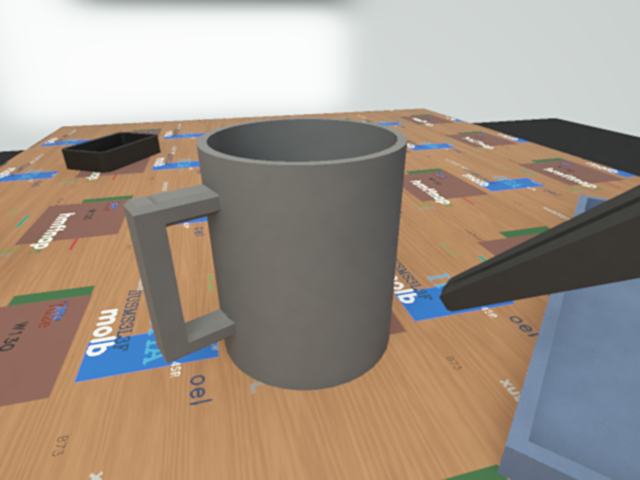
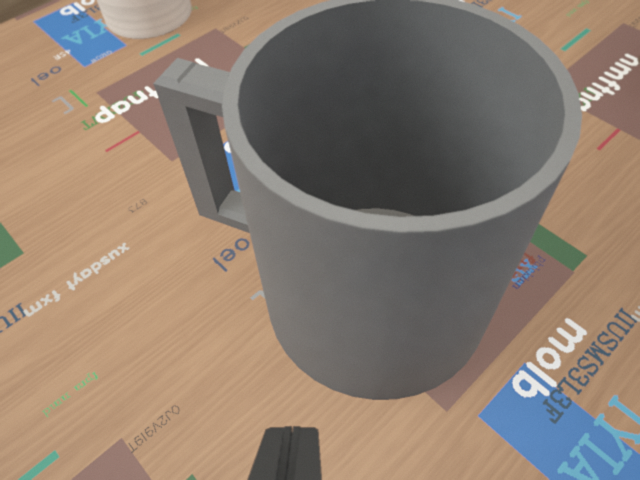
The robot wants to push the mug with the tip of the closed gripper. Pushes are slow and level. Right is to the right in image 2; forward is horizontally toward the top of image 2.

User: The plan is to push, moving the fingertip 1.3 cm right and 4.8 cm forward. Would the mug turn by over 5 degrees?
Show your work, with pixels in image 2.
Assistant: The push goes from (292, 436) to (347, 249).
In image 2, it goes mostly up.
The center of mass is at (364, 222). Projected to the push's height, it's at (366, 190).
The push's line passes through the center of mass.
Pushing up, through the center of mass, slides it with almost no turn.
Answer: No

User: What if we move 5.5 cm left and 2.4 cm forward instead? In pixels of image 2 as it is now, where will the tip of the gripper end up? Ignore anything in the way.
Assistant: (69, 336)

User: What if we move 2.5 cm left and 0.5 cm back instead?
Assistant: (172, 462)

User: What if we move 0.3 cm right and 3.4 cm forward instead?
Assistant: (309, 296)

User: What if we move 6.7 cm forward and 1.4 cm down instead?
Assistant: (302, 224)

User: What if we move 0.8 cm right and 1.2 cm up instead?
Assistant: (330, 418)

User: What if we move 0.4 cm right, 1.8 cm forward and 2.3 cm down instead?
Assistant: (316, 392)

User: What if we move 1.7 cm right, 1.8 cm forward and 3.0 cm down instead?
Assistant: (363, 398)
